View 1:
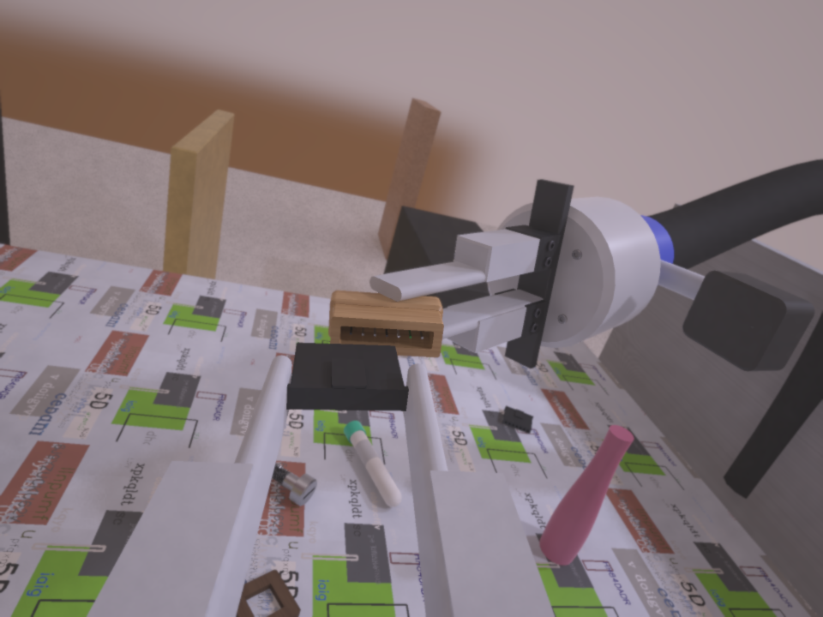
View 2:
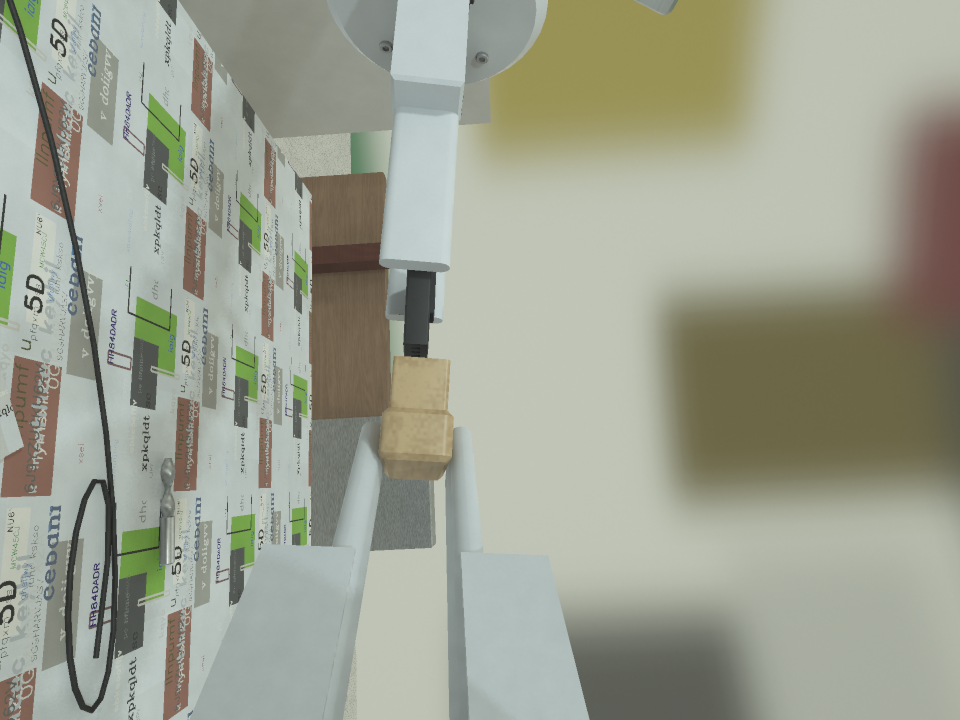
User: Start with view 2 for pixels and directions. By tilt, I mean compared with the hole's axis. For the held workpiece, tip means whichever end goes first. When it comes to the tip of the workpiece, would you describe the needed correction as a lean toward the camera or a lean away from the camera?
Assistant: Toward
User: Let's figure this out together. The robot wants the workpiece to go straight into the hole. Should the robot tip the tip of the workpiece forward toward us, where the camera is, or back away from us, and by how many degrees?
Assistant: Forward toward us, 4 degrees.
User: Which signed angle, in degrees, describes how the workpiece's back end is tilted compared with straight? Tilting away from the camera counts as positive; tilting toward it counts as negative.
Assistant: -4°
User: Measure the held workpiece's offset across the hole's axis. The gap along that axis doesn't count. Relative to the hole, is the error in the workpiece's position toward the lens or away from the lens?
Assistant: Away from the lens
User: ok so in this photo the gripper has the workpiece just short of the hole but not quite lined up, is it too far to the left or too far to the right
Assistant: too far to the left
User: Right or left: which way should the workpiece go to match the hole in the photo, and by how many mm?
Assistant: Right, 1.8 mm
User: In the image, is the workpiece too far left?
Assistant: Yes
